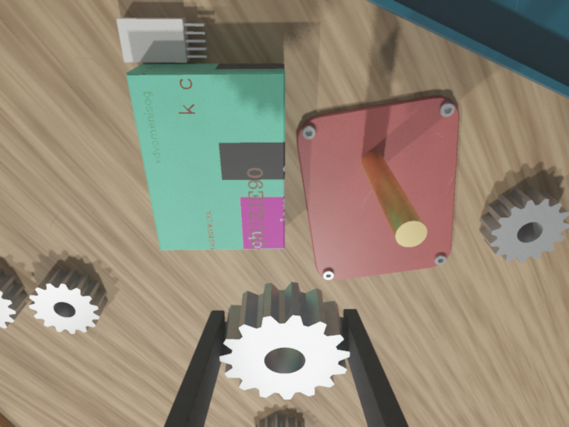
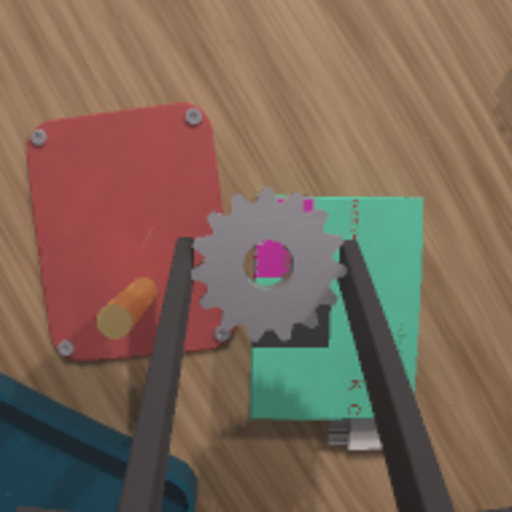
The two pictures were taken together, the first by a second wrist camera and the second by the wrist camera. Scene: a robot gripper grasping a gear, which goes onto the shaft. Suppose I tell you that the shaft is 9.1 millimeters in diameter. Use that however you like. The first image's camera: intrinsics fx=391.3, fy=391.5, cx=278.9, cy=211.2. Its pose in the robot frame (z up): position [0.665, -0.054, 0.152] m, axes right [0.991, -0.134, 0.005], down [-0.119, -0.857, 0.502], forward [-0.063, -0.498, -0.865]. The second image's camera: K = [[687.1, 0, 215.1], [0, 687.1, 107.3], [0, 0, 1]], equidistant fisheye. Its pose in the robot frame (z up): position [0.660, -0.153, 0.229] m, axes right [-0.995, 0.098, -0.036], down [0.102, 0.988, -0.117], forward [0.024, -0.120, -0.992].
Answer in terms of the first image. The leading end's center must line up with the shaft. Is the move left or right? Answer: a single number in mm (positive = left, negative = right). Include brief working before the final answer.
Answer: Leading end at (284, 325), shaft at (411, 234)
Gap along the axis ≈ 17.0 mm
Pushed straight on, it lands at (283, 285)
Its miss has a component of 136.1 px left
Scale that way ≈ 3.32 px/mm
Offset = 136.1 / 3.32 = 41.0 mm
Answer: -41.0
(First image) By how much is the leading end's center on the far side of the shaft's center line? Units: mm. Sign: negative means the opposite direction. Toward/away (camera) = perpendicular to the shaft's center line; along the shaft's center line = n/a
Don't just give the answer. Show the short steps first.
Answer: The first image: leading end at (284, 325), shaft at (411, 234)
The second image: leading end at (266, 261), shaft at (113, 321)
Let g be the gap along the axis, d the offset away from the first image's camera, and s the offset to the right in the first image
s ≈ -41.0 mm
In the first image it looks 7.9 mm out along the axis: 0.61 g + 0.76 d + 0.22 s = 7.9
In the second image it looks -33.0 mm out along the axis: 0.26 g - 0.53 d + 0.8 s = -33.0
Solving: g = 16.9 mm, d = 8.7 mm
Answer: 8.7
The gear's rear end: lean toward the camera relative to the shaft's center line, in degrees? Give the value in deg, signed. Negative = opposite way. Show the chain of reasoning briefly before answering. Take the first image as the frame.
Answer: If it were straight, the gear would be seen about 46° from end-on
It's seen about 49° from end-on
Its rear end leans 49 - 46 = 3° away from the camera, so its leading end points toward the camera
Answer: -3
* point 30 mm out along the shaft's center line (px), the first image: (450, 307)
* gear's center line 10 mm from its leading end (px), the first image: (284, 356)
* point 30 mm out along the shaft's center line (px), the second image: (88, 348)
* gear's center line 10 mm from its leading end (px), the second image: (268, 265)
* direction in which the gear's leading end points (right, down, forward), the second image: [0.03, 0.15, 0.99]
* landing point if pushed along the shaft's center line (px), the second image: (263, 254)
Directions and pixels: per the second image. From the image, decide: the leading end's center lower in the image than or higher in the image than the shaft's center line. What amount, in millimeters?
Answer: higher, 17.8 mm
